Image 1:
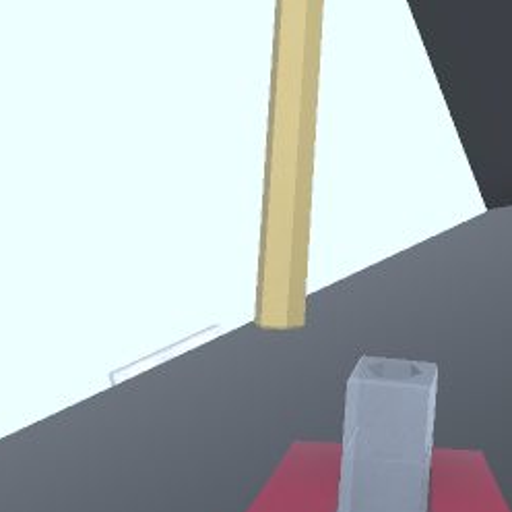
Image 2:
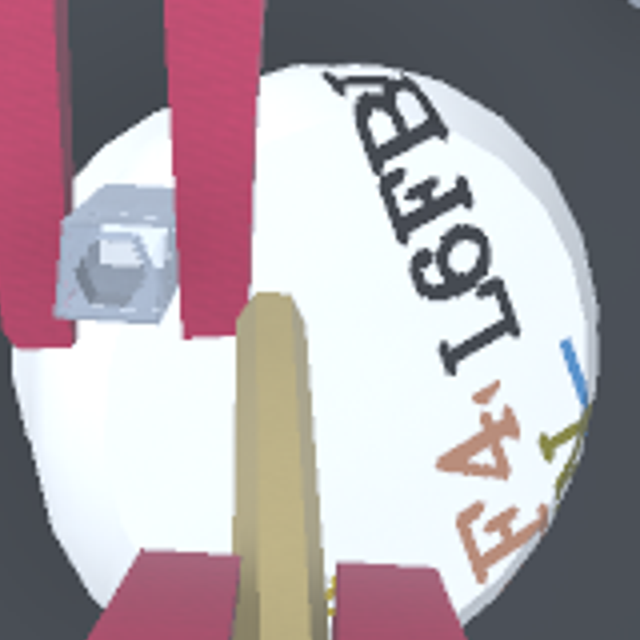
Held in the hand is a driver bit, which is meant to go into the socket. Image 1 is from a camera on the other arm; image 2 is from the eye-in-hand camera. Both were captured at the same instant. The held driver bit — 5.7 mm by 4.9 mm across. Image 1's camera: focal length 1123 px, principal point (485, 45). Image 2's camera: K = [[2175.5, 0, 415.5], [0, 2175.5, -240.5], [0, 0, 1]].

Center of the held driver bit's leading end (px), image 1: (278, 326)
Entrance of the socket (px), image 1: (394, 370)
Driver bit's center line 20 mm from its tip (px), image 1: (290, 147)
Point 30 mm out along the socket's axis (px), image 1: (414, 95)
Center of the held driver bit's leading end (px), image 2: (271, 320)
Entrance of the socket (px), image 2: (110, 273)
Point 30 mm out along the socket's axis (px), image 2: (67, 329)
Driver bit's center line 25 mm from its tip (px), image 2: (274, 440)
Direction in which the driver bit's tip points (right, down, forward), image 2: [-0.08, -0.08, 0.99]
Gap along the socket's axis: 2.6 mm
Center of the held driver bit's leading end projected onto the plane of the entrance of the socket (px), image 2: (271, 315)
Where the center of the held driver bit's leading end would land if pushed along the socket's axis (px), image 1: (277, 350)

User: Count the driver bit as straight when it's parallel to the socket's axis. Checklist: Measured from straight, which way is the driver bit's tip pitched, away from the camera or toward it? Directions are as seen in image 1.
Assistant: The tip is pitched 10.8° toward the camera.

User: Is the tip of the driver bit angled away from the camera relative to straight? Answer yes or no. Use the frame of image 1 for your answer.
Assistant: no

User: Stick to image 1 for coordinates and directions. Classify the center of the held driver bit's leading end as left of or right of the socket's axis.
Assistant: Left

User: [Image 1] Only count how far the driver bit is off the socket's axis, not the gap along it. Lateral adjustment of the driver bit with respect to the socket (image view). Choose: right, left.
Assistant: Right

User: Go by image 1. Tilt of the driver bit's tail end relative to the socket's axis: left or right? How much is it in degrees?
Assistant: 0.8° left

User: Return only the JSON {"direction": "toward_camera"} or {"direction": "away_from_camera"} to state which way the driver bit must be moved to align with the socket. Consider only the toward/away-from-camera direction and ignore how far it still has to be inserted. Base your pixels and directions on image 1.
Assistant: {"direction": "toward_camera"}

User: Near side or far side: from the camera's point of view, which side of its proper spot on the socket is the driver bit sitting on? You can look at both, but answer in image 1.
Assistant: Far side

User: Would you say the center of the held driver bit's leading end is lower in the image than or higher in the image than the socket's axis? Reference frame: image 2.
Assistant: Lower

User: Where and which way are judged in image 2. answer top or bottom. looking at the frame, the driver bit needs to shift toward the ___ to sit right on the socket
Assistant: top
